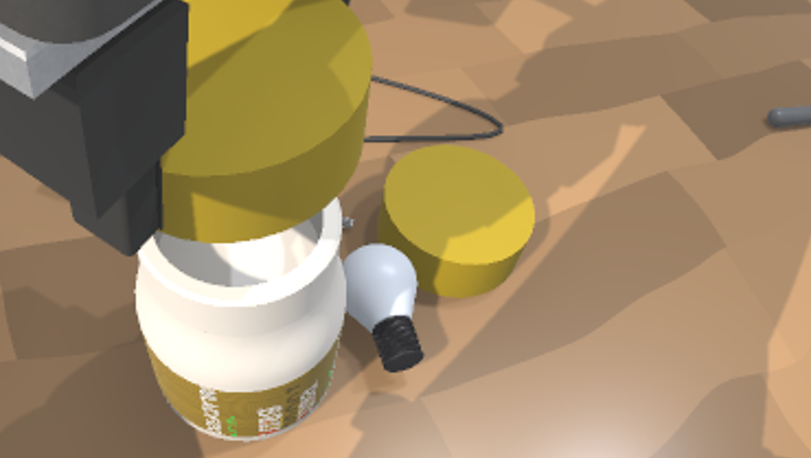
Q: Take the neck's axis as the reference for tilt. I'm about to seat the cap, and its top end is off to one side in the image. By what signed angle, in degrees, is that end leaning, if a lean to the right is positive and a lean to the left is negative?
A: -2.9°
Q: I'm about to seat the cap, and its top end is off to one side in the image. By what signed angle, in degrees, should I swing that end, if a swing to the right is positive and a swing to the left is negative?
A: 2.9°
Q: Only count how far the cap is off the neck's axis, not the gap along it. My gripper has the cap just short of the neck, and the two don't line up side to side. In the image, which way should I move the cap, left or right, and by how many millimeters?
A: Right, 1.0 mm
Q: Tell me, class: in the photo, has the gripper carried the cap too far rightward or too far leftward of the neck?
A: It has carried it too far leftward.
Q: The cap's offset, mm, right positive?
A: -1.0 mm
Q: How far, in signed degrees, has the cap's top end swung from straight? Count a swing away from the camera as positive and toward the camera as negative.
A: -5.8°
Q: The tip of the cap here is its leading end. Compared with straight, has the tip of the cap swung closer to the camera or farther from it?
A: farther
